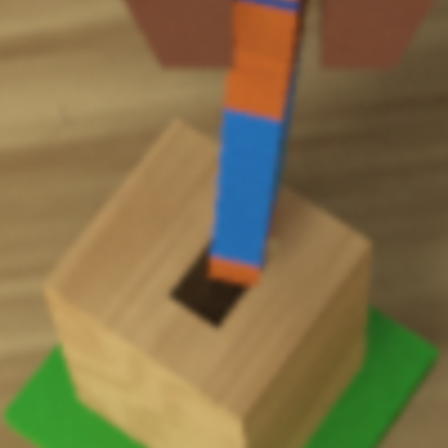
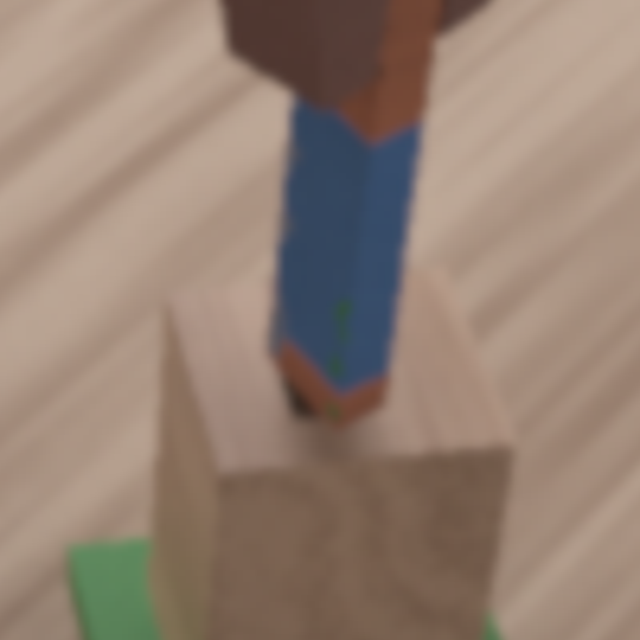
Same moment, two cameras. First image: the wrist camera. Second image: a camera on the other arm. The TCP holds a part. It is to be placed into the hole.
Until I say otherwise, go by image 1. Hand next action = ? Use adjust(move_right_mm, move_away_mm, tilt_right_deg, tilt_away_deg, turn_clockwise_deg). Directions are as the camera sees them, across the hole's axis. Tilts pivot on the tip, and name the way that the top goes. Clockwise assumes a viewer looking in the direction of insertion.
adjust(-2.1, -2.4, -5, -4, 23)

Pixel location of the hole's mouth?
(225, 270)

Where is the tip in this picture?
(244, 240)

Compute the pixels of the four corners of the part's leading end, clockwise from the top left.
(234, 199), (271, 207), (253, 282), (215, 274)

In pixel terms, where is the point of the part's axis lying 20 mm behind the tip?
(256, 139)

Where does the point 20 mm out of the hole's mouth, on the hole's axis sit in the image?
(216, 185)

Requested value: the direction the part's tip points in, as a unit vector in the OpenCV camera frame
[-0.07, 0.54, 0.84]

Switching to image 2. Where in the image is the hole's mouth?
(315, 371)

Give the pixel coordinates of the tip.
(325, 385)

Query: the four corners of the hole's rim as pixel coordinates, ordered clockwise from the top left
(263, 331), (336, 324), (368, 412), (293, 420)

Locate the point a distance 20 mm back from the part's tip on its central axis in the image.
(345, 211)

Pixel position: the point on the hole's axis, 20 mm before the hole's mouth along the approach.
(335, 179)

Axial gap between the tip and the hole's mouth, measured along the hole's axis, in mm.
1 mm

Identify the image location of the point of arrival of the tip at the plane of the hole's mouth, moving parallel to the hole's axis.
(323, 397)

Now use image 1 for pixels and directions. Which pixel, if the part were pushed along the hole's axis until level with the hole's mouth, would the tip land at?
(244, 245)
